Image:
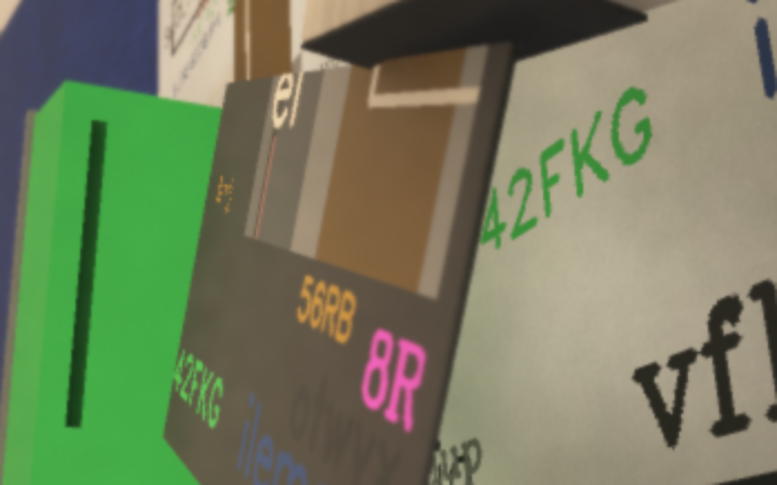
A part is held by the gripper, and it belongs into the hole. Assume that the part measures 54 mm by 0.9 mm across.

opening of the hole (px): (86, 273)
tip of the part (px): (196, 263)
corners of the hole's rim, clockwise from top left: (91, 119), (107, 122), (81, 428), (65, 427)
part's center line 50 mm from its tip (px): (301, 314)
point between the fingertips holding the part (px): (333, 351)
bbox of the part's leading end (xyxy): [163, 92, 230, 428]
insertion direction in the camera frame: [-0.40, 0.01, 0.91]
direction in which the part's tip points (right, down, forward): [-0.35, -0.16, 0.92]
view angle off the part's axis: 15°
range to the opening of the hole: 20.8 cm
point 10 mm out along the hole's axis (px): (97, 270)
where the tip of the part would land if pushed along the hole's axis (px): (131, 276)
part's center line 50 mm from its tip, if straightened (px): (328, 236)

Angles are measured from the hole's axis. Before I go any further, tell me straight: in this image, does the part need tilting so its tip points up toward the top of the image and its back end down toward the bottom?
No

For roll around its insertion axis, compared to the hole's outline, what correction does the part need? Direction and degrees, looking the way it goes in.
Counterclockwise 3°

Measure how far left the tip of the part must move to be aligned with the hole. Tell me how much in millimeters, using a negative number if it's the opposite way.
8.3

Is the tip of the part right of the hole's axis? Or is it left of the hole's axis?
right

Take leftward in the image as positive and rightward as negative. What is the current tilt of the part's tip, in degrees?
-3°

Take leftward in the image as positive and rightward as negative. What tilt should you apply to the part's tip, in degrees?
3°
